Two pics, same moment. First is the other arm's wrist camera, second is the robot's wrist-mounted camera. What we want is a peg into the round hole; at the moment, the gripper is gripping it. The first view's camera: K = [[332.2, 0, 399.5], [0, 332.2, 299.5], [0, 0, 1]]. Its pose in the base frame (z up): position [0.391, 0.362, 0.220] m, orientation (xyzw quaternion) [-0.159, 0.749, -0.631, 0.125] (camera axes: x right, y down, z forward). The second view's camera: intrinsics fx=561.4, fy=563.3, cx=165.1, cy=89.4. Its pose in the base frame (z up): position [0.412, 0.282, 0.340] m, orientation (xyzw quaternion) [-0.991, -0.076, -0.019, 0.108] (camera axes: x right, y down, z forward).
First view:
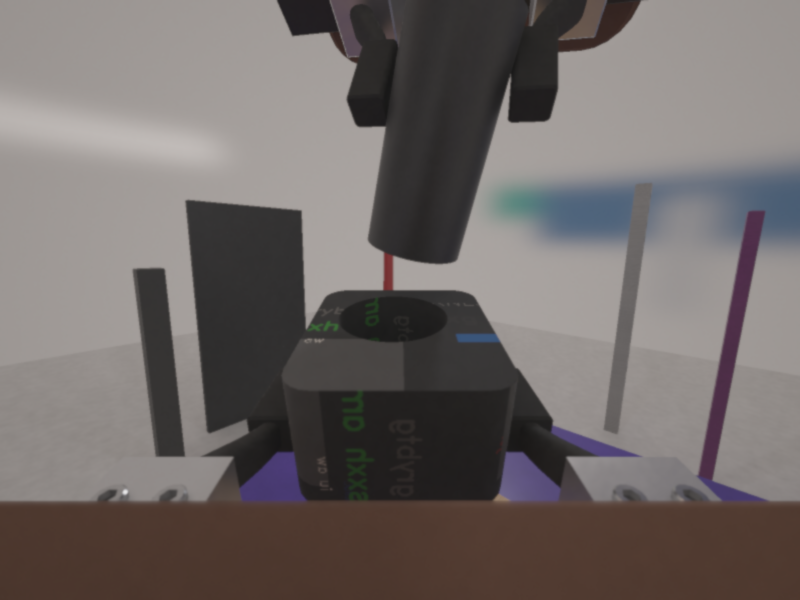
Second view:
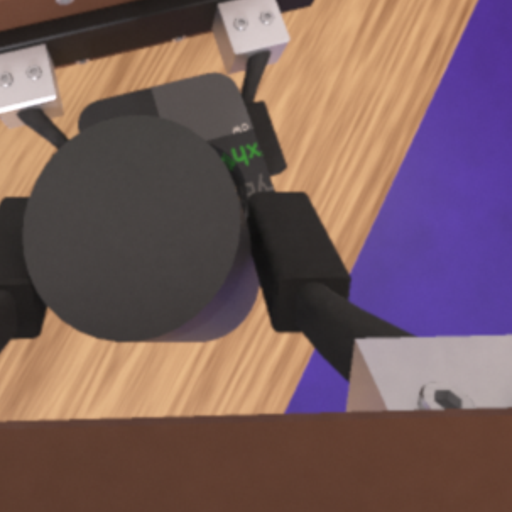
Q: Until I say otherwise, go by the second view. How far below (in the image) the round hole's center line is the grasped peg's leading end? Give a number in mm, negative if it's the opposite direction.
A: 19.8

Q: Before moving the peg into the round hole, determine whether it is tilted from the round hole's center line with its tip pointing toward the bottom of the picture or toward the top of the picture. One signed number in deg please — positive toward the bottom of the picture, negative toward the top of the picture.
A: 0

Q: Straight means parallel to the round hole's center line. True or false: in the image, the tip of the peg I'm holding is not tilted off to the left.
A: True

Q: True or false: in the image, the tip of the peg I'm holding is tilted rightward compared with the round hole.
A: True
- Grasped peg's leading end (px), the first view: (413, 246)
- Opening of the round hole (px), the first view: (393, 316)
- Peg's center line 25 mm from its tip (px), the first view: (433, 154)
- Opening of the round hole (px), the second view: (191, 193)
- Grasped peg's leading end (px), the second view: (195, 272)
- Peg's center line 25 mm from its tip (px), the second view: (174, 255)
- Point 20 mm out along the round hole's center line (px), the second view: (196, 170)
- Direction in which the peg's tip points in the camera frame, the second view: [0.19, 0.40, 0.89]
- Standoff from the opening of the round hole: 13.3 mm
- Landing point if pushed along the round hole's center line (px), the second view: (192, 278)
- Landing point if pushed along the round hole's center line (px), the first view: (412, 290)
